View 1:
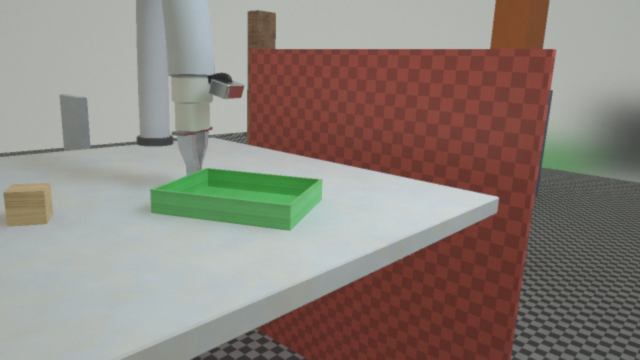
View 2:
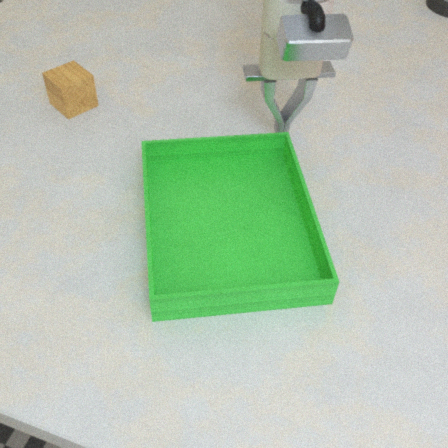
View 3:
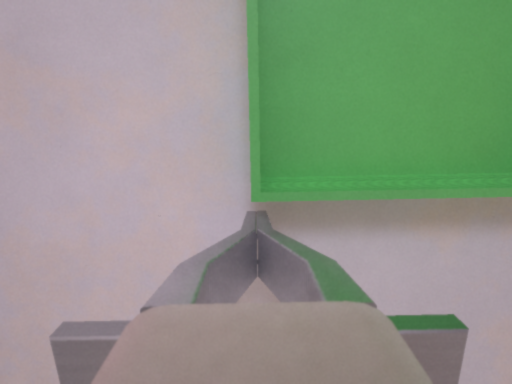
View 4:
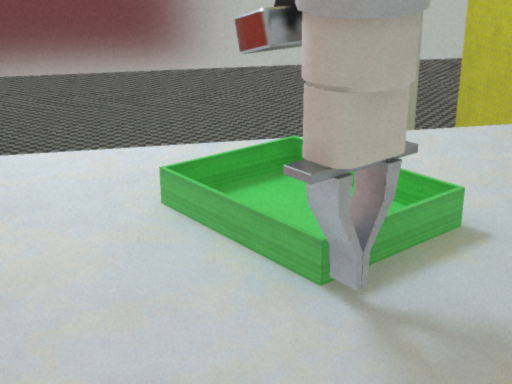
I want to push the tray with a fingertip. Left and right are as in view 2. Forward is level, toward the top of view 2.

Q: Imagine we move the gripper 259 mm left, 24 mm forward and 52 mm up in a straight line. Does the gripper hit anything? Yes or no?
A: No
